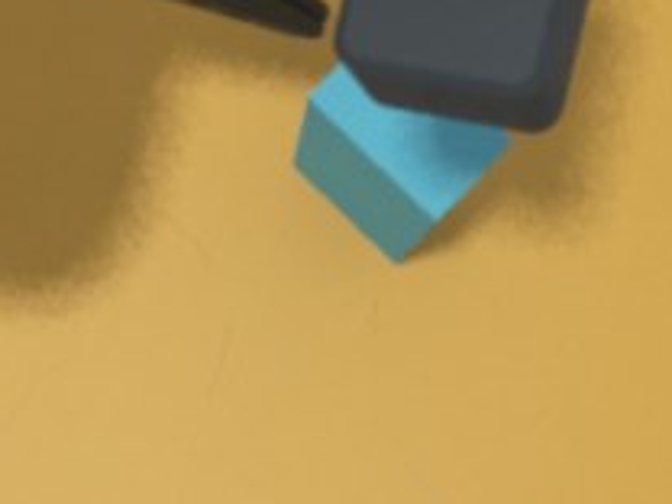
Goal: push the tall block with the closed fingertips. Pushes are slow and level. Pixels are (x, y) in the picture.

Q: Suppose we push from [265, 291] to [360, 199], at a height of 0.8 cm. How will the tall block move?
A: It slides along with almost no turn.
